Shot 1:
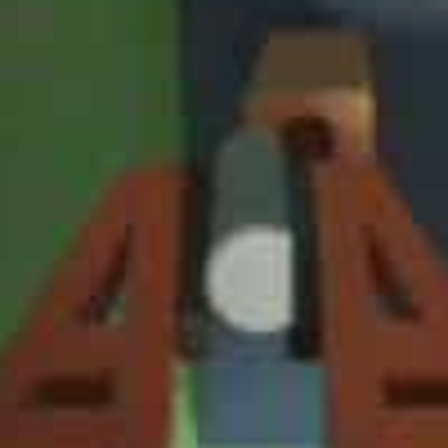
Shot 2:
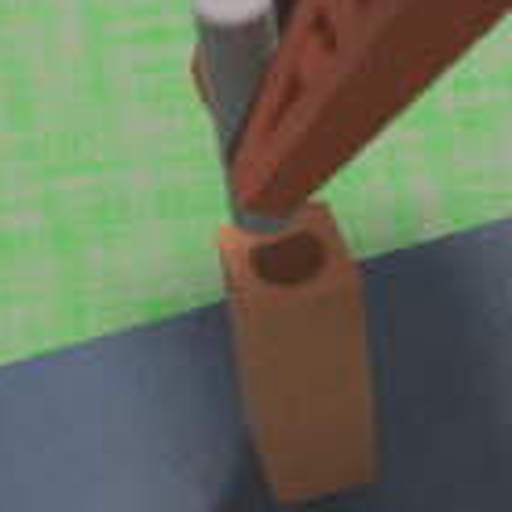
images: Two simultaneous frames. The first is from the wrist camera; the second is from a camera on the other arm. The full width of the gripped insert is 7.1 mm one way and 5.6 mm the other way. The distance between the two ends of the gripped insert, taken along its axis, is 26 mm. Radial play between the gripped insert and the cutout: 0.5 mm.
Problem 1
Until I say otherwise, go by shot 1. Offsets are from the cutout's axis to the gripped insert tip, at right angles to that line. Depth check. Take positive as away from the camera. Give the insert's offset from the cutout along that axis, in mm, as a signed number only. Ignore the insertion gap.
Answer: -2
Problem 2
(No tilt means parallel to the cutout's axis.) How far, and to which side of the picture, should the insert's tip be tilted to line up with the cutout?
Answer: 5° to the right
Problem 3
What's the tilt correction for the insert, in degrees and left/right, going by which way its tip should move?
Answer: 5° right
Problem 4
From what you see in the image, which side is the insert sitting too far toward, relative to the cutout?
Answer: The left
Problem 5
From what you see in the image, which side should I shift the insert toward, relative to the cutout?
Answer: The right
